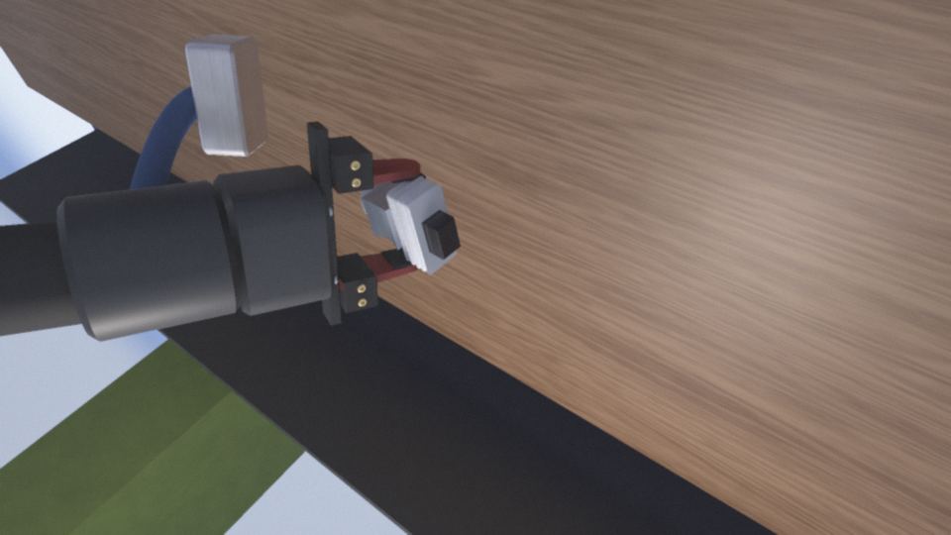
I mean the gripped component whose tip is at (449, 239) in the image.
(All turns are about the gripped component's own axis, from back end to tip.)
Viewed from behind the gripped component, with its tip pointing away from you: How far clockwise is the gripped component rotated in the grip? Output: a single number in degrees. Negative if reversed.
18
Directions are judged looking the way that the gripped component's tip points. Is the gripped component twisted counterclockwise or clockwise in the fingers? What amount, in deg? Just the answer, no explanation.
18° clockwise
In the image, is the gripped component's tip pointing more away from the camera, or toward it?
Toward
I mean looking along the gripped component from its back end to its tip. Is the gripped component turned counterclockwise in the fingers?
No
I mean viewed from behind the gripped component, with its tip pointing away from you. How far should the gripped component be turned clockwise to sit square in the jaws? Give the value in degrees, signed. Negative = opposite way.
-18
